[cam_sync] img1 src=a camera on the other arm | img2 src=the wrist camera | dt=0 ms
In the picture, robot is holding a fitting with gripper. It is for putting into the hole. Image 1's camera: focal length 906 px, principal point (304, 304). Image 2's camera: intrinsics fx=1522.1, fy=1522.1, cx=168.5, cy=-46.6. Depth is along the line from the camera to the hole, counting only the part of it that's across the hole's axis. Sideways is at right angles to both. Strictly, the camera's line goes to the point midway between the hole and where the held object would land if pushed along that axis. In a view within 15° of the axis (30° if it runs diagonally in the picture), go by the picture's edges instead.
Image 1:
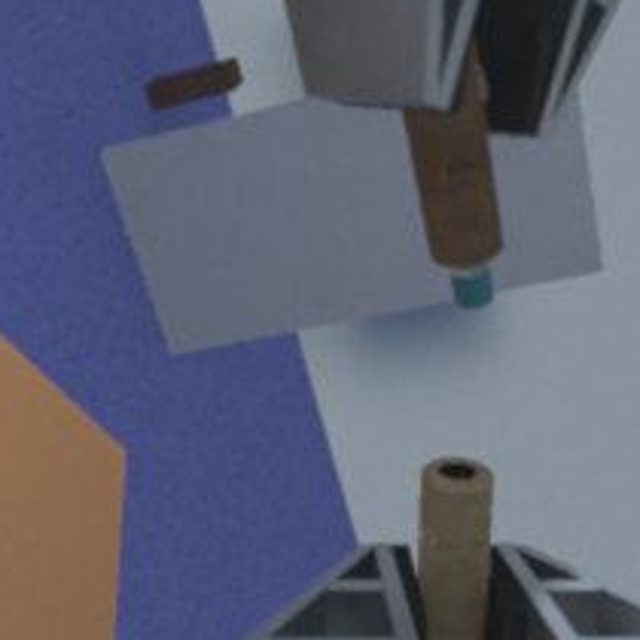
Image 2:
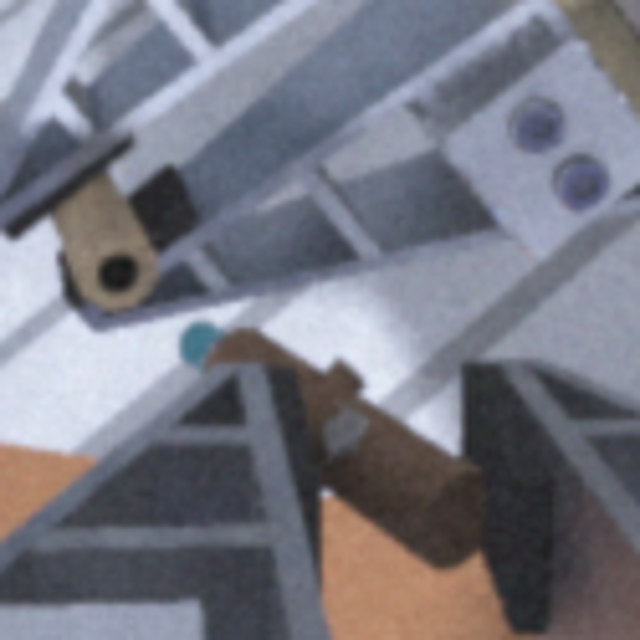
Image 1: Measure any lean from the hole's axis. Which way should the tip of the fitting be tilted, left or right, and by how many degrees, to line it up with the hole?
Left, 10.5 degrees
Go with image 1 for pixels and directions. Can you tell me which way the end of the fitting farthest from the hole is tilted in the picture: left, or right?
Left
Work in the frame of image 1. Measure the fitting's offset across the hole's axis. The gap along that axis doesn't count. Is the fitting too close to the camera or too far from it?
Too close
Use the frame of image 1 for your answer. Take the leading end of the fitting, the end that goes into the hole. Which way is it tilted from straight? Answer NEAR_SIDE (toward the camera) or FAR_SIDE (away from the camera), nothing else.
FAR_SIDE
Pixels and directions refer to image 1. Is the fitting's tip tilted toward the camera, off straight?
No.
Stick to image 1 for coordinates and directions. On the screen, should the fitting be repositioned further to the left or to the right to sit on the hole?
It should be repositioned further to the left.
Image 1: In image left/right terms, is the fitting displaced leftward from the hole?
No
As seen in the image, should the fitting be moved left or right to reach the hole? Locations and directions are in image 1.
Left
